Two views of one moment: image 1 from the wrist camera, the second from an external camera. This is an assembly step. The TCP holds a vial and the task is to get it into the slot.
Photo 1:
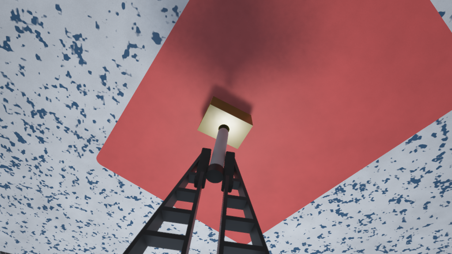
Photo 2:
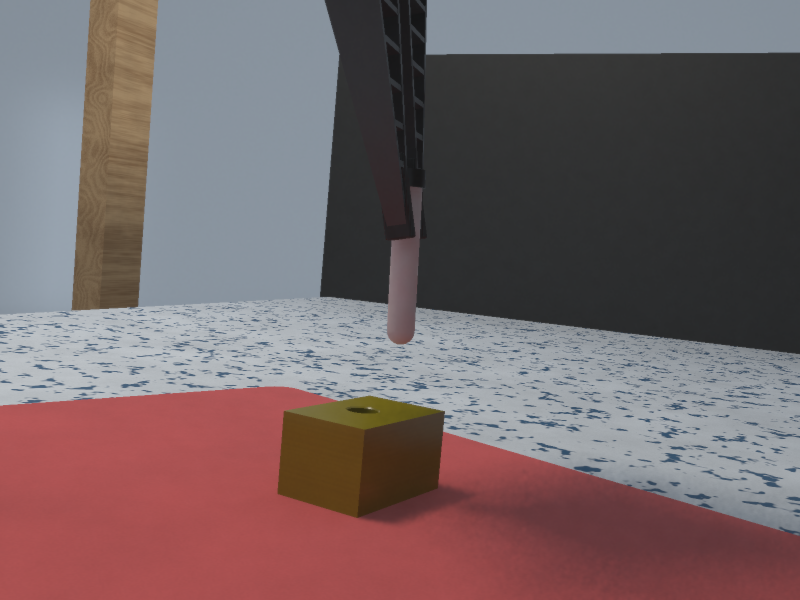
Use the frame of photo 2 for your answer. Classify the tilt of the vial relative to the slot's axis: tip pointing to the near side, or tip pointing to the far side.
near side
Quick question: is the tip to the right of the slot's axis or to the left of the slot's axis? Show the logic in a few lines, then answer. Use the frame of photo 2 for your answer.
Tip at [400, 344], slot at [362, 409]
Gap along the axis ≈ 22.6 mm
Pushed straight in, it lands at [393, 414]
Its miss has a component of 31.3 px right
Scale that way ≈ 3.1 px/mm
Offset = 31.3 / 3.1 = 10.1 mm
So: right
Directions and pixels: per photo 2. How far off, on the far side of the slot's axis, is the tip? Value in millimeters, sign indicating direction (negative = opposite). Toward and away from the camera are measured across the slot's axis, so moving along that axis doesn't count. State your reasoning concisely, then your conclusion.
Photo 2: tip at [400, 344], slot at [362, 409]
Photo 1: tip at [223, 130], slot at [223, 129]
Let g be the gap along the axis, d the offset away from photo 2's camera, and s the offset to the right in photo 2
s ≈ 10.1 mm
In photo 2 it looks 21.6 mm out along the axis: 0.98 g + 0.2 d = 21.6
In photo 1 it looks 0.0 mm across the axis (right is positive): -0.97 d - 0.24 s = 0.0
Solving: g = 22.6 mm, d = -2.5 mm
So: -2.5
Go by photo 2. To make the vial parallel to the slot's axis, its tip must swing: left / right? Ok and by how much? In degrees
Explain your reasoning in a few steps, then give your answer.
Tip at [400, 344]
50 mm back along its center line: [408, 187]
If it were straight, that would be at [413, 187]
The difference has a component of 5.2 px left
At about 3.16 px/mm, that's 5.2 / 3.16 = 1.6 mm
Its tail end leans asin(1.6 / 50) = 2° that way, so its tip points right
So: left, 2 degrees
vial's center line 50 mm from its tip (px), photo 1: [215, 170]
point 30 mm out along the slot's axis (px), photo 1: [221, 145]
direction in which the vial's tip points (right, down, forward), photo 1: [0.09, -0.47, 0.88]
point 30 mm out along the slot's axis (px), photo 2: [370, 317]
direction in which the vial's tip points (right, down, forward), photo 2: [-0.05, 1.00, 0.03]
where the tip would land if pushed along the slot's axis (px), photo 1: [225, 119]
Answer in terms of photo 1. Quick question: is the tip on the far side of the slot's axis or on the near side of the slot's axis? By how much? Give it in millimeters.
near side, 10.4 mm
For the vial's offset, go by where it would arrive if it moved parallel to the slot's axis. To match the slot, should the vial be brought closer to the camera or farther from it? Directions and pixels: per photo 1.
Farther
